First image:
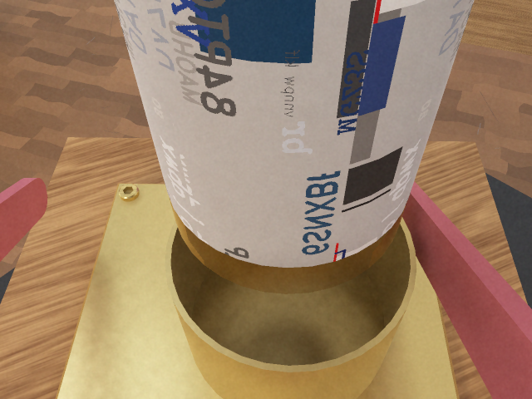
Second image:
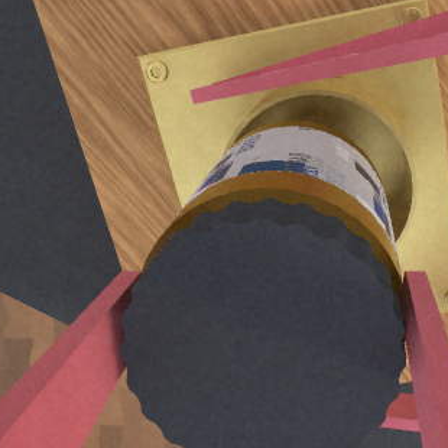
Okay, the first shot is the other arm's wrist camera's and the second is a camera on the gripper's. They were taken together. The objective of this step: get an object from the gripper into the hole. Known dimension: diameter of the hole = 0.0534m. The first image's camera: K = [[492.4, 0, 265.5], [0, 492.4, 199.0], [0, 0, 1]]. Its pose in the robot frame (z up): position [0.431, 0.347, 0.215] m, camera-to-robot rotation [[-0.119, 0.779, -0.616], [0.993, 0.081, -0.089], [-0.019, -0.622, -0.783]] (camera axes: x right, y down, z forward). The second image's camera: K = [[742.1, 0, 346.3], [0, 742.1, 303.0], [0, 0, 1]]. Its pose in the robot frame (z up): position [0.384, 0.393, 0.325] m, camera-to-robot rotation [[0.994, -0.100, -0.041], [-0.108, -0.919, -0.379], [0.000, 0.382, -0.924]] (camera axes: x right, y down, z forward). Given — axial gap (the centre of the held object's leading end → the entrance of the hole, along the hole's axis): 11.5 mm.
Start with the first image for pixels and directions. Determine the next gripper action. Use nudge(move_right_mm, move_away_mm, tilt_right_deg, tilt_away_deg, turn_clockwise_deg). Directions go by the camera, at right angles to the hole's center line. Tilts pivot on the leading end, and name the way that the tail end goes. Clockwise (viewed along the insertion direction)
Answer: nudge(0.9, -5.2, 0, 0, 0)
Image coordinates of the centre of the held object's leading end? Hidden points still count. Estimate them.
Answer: [286, 198]
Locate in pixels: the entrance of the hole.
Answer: [289, 248]
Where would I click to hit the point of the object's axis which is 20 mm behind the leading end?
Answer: [288, 129]
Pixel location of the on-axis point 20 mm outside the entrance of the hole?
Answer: [291, 191]
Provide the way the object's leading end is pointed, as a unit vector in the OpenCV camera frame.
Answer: [0.02, 0.62, 0.78]
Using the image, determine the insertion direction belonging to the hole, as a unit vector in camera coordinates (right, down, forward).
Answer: [0.02, 0.62, 0.78]
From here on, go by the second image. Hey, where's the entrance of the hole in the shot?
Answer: [317, 192]
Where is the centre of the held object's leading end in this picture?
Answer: [297, 210]
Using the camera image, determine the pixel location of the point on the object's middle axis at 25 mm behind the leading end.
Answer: [290, 238]
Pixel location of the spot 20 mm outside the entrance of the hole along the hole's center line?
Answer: [314, 211]
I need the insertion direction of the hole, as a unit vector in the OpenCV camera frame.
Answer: [0.00, -0.38, 0.92]
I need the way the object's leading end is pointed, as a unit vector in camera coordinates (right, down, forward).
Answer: [0.00, -0.38, 0.92]
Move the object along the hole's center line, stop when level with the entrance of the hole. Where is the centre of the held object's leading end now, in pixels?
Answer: [299, 199]
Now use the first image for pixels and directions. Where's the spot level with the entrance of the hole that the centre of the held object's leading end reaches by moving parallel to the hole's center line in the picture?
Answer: [286, 228]
